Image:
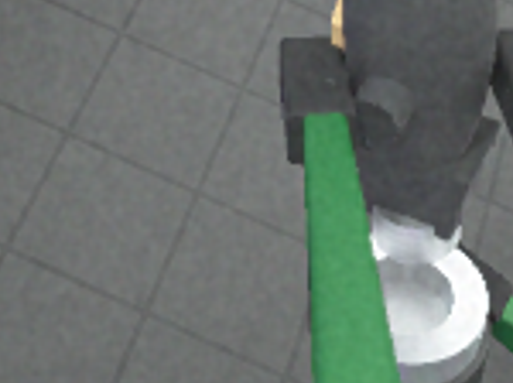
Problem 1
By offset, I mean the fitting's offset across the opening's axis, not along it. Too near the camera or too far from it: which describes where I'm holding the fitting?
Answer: Too far from it.

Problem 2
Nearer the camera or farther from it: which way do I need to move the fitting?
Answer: Nearer the camera.

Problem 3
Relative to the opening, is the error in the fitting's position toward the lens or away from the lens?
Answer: Away from the lens

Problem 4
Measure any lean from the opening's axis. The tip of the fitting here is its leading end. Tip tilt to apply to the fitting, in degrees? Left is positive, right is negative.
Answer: +4°

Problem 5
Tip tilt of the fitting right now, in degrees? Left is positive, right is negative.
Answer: -4°
